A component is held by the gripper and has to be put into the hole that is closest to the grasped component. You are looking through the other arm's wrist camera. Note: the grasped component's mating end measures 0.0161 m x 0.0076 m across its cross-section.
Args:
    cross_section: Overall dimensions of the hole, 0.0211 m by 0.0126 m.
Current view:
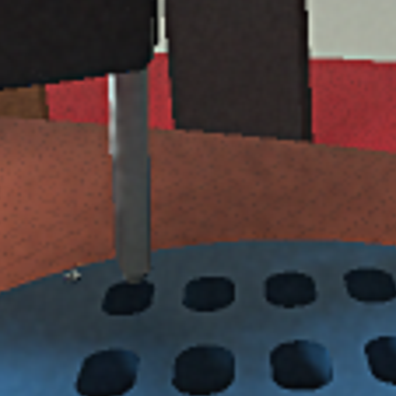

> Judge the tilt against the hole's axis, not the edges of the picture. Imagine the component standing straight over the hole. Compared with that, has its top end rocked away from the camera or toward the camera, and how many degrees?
Toward the camera, 6.0 degrees.
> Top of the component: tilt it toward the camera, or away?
Away
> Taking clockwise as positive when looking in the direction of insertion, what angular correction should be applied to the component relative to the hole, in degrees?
15.8°
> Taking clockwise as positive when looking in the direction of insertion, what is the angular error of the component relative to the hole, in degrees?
-15.8°
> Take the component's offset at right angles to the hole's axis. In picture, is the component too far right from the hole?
Yes
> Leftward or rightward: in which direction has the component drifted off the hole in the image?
Rightward
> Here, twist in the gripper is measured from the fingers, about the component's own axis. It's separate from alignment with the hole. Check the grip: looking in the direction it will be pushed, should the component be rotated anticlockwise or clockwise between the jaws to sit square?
It should be rotated clockwise between the jaws.
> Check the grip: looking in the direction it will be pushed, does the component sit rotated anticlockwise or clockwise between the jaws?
It sits rotated anticlockwise between the jaws.
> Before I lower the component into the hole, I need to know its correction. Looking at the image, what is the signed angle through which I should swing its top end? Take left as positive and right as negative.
4.2°
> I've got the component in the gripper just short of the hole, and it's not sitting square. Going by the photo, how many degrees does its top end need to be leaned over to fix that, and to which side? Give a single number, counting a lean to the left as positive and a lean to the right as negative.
4.2°
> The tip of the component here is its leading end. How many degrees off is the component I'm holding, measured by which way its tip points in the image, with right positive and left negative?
-4.2°
